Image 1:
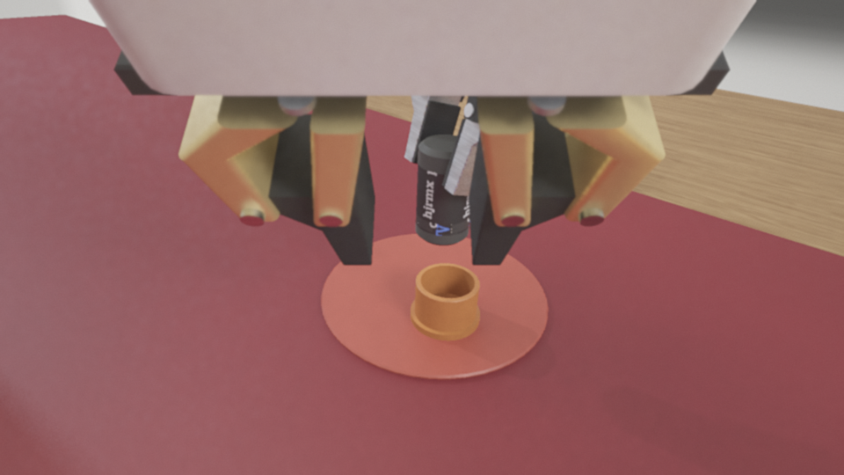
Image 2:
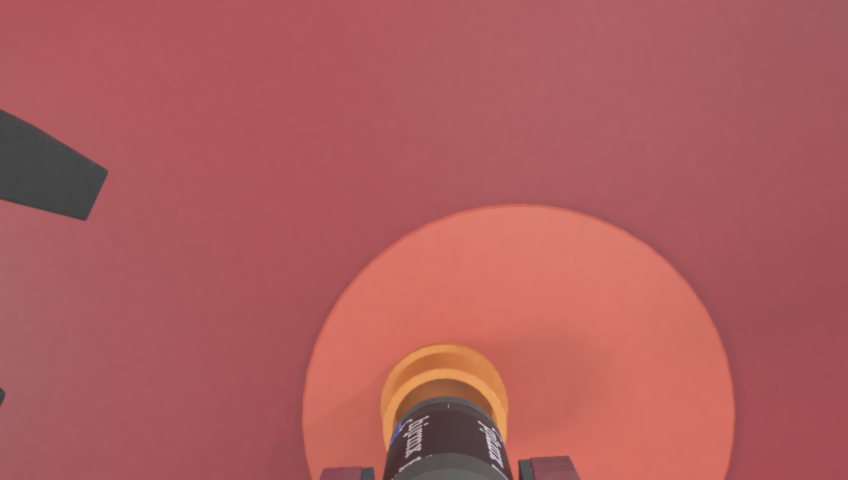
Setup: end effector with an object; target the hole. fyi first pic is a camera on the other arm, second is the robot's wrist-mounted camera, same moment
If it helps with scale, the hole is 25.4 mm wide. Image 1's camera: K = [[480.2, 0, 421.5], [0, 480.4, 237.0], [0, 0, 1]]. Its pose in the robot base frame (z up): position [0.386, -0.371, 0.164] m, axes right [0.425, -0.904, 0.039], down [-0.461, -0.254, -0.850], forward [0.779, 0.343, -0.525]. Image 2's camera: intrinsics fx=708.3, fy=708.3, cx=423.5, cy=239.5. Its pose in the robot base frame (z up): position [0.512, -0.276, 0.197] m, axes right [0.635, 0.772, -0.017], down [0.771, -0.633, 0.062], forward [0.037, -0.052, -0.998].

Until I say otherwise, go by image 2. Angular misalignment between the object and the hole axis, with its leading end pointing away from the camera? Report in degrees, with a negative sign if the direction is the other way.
0
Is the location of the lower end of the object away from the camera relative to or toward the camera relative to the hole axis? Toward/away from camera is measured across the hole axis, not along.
toward
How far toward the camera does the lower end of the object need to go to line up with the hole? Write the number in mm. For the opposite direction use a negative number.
-5.2
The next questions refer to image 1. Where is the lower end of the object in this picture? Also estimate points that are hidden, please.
(441, 234)
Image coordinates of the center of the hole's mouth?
(447, 281)
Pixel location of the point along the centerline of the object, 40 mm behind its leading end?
(447, 146)
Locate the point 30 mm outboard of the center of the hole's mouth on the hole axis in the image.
(452, 225)
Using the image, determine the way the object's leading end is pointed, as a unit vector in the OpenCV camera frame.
[-0.04, 0.85, 0.52]
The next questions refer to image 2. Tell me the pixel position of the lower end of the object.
(446, 449)
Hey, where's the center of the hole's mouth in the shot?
(445, 430)
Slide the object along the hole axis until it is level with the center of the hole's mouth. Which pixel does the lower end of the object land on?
(444, 409)
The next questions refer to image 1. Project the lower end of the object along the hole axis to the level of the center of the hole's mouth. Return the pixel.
(438, 283)
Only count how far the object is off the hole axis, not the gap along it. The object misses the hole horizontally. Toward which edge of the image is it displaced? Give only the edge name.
left
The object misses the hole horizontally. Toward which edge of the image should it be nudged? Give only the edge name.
right
